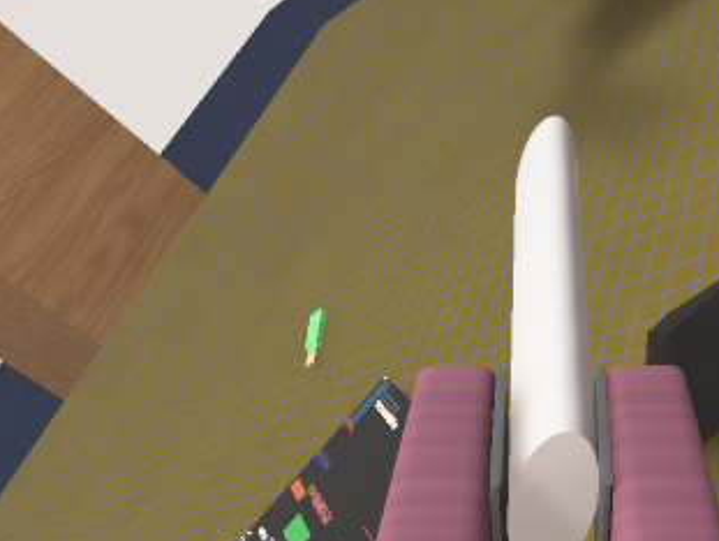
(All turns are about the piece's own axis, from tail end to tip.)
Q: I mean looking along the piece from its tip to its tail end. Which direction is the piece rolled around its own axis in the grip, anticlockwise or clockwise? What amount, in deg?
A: anticlockwise, 8 degrees
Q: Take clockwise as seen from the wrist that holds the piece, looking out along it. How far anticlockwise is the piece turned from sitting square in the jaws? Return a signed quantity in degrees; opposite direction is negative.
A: -8
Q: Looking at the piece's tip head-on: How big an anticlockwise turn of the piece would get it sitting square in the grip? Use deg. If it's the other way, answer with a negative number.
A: -8
